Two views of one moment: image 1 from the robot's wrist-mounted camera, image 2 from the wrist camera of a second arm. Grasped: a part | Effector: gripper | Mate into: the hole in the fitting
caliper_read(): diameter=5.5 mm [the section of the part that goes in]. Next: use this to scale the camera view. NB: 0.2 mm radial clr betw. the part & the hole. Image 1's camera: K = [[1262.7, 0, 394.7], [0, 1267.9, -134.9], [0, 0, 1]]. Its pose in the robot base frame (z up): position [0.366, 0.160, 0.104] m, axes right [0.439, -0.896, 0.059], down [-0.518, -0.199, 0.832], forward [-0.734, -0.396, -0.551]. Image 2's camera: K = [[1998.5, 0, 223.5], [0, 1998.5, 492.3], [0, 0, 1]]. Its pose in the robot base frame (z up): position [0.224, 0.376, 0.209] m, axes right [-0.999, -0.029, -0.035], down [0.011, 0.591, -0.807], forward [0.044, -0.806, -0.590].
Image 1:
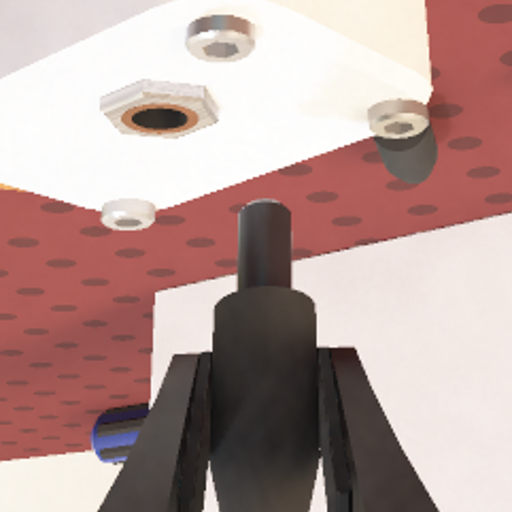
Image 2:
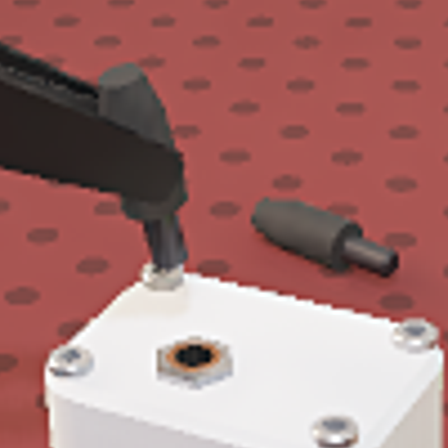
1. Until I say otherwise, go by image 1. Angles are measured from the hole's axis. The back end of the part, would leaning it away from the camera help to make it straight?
Yes
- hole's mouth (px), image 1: (160, 118)
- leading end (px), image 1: (264, 208)
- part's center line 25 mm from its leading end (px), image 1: (265, 459)
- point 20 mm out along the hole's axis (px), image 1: (151, 311)
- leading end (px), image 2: (172, 263)
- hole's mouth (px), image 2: (193, 356)
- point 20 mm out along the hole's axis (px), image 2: (187, 238)
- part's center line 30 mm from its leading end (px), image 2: (123, 89)
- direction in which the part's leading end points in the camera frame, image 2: [0.21, 0.75, 0.63]
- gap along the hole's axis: 9.8 mm
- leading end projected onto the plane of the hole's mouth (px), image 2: (175, 319)
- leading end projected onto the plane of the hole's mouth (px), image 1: (264, 119)
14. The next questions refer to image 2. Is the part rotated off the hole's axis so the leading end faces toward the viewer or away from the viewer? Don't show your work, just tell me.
away
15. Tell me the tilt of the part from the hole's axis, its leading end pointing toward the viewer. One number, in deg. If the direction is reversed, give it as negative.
-3
